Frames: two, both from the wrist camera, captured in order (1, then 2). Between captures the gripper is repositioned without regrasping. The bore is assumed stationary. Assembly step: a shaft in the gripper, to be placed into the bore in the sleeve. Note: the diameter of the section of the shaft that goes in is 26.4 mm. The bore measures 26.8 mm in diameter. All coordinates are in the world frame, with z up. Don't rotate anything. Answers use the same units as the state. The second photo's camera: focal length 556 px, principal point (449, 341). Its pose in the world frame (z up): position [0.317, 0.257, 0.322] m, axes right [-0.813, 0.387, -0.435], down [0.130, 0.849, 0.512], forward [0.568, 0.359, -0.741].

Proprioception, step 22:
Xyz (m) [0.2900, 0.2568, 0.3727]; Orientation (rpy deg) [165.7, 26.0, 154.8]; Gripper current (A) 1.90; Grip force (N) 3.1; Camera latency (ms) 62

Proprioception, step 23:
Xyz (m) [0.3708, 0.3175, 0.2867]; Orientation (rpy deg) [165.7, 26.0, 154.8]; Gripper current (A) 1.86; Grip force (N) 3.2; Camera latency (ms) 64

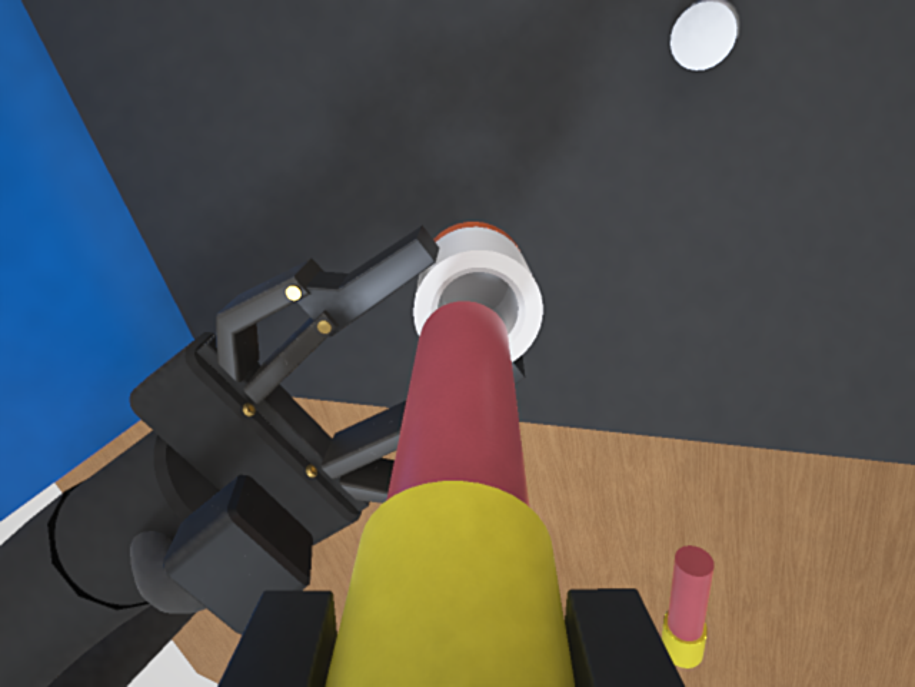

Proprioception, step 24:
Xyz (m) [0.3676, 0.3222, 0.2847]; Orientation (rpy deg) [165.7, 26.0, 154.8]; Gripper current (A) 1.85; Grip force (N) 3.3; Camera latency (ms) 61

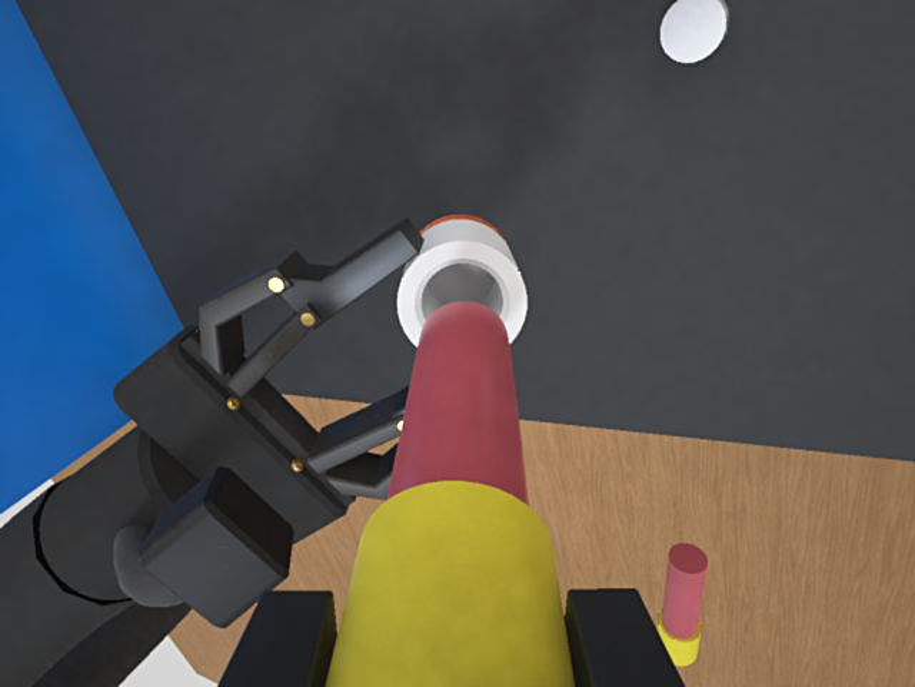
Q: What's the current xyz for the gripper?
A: [0.3676, 0.3222, 0.2847]
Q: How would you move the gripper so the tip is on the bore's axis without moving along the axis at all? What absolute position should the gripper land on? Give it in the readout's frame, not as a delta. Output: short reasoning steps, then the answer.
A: Now at [0.3676, 0.3222, 0.2847]
Move by [-0.0017, -0.0050, -0.0009]
x: 0.3676 - 0.0017 = 0.3659
y: 0.3222 - 0.0050 = 0.3172
z: 0.2847 - 0.0009 = 0.2838
=> [0.3659, 0.3172, 0.2838]
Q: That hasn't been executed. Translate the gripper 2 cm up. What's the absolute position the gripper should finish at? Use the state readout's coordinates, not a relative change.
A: [0.3676, 0.3222, 0.3047]
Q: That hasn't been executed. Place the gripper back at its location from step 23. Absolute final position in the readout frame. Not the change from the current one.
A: [0.3708, 0.3175, 0.2867]
